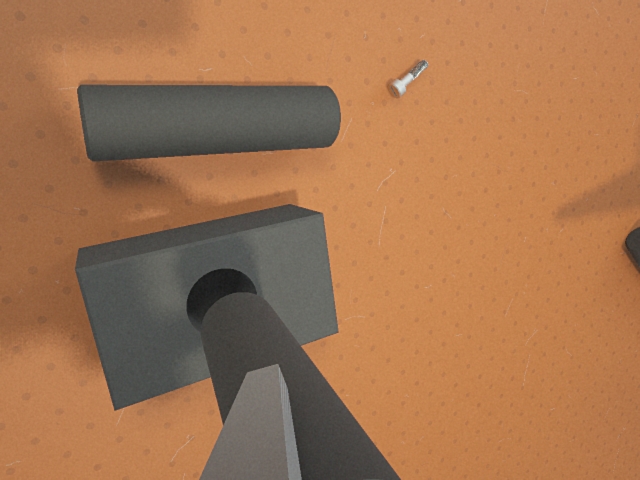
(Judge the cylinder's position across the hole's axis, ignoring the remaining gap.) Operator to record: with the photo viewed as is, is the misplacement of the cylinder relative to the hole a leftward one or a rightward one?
Rightward
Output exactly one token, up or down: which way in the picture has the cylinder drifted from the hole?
down
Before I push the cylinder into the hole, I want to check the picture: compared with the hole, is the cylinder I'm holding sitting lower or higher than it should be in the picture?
lower
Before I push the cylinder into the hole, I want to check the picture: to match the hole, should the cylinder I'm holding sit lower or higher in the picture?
higher
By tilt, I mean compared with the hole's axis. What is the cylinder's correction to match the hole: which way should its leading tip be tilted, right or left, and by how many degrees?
Left, 6 degrees
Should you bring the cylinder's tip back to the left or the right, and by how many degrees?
The left, 6°
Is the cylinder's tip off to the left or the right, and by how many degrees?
The right, 6°
